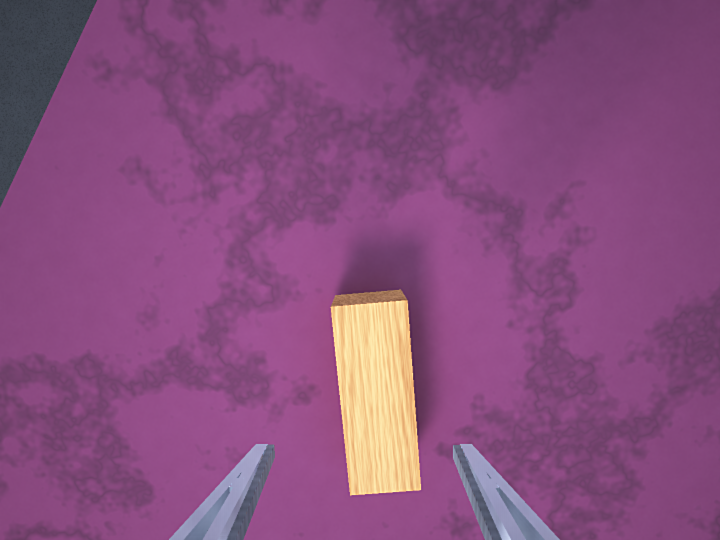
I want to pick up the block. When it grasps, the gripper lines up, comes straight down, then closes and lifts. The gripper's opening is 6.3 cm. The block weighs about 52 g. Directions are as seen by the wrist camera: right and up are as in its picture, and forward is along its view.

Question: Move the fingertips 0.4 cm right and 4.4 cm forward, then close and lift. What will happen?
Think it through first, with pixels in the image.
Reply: Open fingertips: [306, 401] and [434, 401]
Their height above the table: 2.1 cm
Way in: clear.
The fingers overlap it by 0.5 cm from their tips.
Width at the pads: 3.5 cm
Once gripped, the pads press on it head-on.
Weight: about 52 g
Center of mass: [376, 388], 0.3 cm horizontally from the middle of where it's gripped
The pads can hold that.
Answer: It's held firmly, and lifts cleanly.
